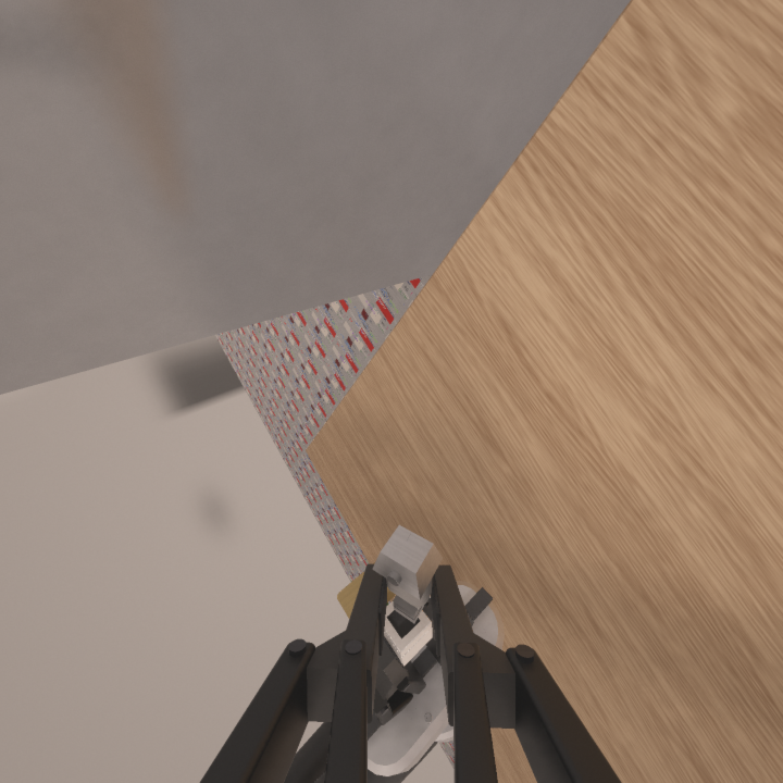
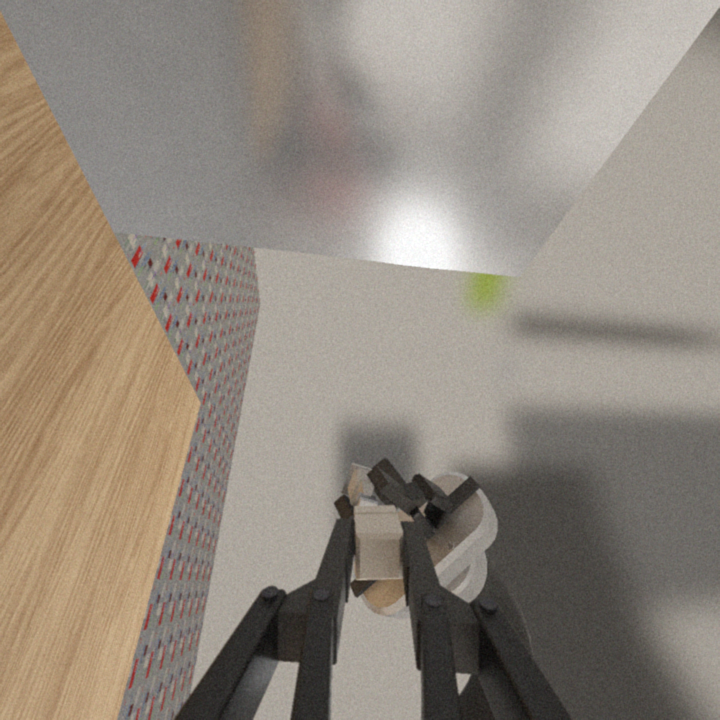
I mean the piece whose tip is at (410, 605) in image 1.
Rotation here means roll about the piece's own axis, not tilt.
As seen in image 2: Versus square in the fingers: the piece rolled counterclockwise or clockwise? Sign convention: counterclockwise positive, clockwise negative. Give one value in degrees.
32
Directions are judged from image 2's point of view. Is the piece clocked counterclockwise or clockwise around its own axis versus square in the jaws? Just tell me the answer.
Counterclockwise
